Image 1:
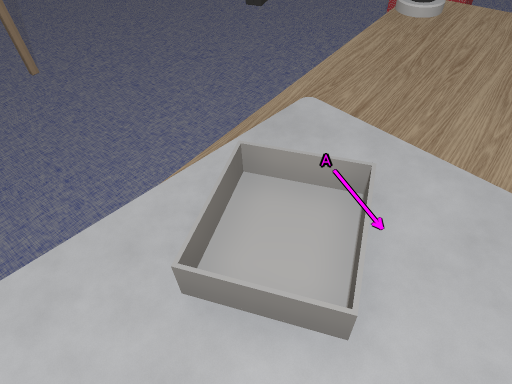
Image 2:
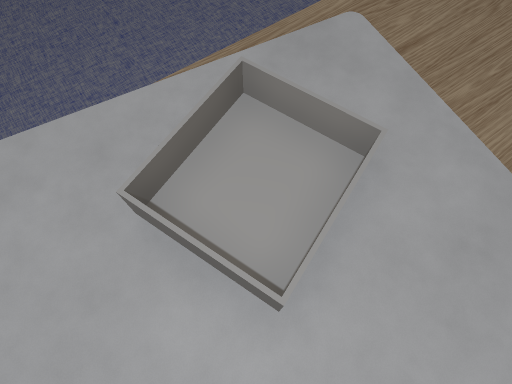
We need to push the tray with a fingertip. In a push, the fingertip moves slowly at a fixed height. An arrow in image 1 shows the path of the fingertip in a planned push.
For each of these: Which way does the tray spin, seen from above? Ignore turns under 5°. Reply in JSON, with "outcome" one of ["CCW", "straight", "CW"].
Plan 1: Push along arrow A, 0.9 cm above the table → {"outcome": "CW"}
